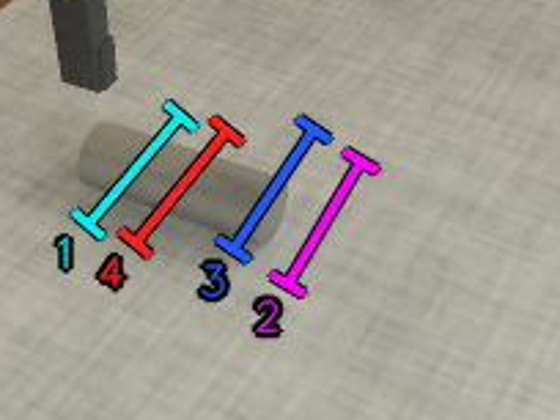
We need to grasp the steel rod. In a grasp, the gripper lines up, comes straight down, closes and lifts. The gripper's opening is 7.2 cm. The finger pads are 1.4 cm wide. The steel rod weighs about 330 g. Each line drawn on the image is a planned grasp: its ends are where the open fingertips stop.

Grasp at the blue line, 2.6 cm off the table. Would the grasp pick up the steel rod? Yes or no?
No
